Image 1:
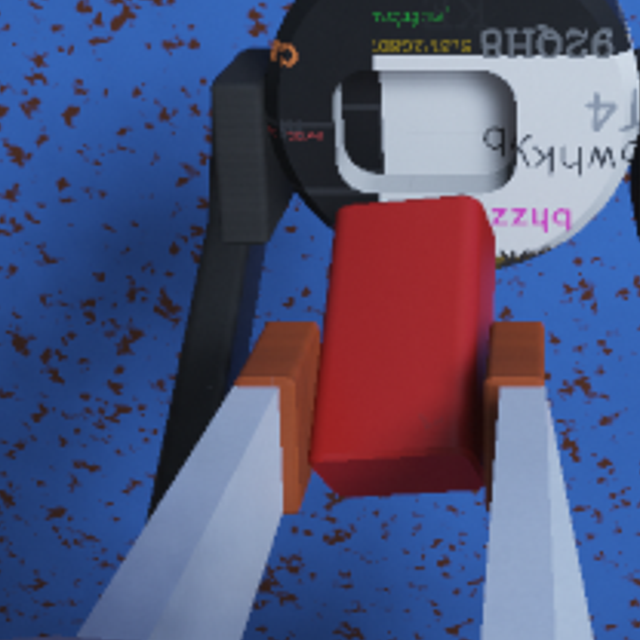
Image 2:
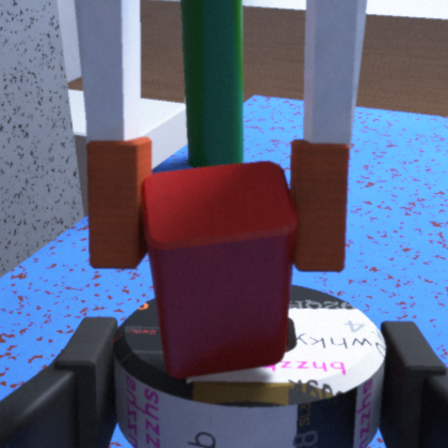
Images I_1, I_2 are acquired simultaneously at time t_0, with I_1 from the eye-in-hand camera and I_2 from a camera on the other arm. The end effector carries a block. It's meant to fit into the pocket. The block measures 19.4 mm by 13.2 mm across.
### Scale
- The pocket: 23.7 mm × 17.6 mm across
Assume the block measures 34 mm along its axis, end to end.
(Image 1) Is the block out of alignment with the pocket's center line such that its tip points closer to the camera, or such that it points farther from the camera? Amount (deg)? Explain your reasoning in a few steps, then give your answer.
If it were straight, the block would be seen about 27° from end-on
It's seen about 60° from end-on
Its tail end leans 60 - 27 = 33° farther from the camera, so its tip points closer to the camera
Answer: 33° closer

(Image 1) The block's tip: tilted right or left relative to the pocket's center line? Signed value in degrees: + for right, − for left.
-6

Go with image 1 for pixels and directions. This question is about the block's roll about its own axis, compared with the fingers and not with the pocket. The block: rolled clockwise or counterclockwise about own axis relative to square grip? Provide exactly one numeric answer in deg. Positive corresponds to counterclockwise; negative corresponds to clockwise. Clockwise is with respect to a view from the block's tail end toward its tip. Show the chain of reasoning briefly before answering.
Across its tip, its midline runs from (350, 228) to (485, 217)
Square in the fingers, that would run from (348, 223) to (486, 223)
So it's rolled about 10° counterclockwise
Answer: 10

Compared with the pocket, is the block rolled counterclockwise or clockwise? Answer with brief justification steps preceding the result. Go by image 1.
Across its tip, its midline runs from (350, 228) to (485, 217)
Matched to the pocket, that would run from (348, 223) to (486, 223)
So it's rolled about 10° counterclockwise
Answer: counterclockwise

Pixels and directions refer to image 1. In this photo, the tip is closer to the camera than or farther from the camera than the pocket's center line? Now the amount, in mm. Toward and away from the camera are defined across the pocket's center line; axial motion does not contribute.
11.2 mm farther

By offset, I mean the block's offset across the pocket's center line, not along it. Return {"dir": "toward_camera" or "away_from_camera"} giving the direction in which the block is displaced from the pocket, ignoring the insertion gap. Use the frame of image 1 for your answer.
{"dir": "away_from_camera"}
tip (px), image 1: (417, 223)
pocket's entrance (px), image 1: (425, 132)
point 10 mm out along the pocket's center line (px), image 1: (419, 164)
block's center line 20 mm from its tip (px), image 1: (407, 365)
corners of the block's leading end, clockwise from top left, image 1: (337, 205), (475, 193), (494, 240), (363, 251)
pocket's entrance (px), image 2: (230, 331)
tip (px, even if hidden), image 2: (222, 338)
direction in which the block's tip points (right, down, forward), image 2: [0.00, 0.63, 0.77]
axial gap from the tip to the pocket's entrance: 4.0 mm
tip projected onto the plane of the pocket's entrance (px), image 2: (221, 360)
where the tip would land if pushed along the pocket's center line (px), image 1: (420, 209)

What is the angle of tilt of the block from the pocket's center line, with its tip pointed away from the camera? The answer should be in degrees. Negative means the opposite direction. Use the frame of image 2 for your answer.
33

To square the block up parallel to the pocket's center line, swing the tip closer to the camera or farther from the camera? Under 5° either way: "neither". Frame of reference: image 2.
closer

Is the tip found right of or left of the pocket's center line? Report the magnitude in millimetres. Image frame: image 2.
1.4 mm left
